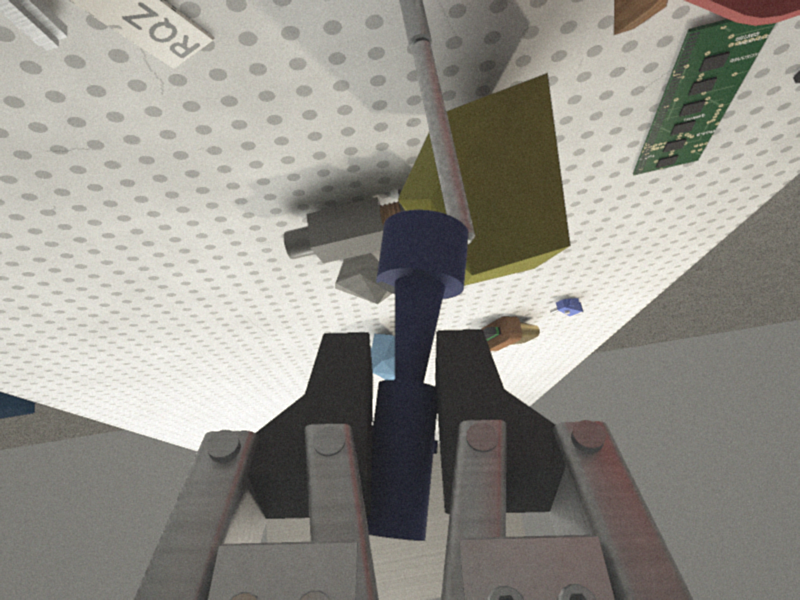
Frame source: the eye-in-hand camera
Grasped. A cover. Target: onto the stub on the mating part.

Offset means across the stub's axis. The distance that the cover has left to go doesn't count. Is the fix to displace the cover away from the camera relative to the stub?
Yes

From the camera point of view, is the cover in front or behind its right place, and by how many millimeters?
In front, 17.0 mm

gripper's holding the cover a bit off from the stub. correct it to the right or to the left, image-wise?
to the right

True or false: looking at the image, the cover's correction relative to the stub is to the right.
True

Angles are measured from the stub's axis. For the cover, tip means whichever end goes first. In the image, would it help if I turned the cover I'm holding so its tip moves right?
No
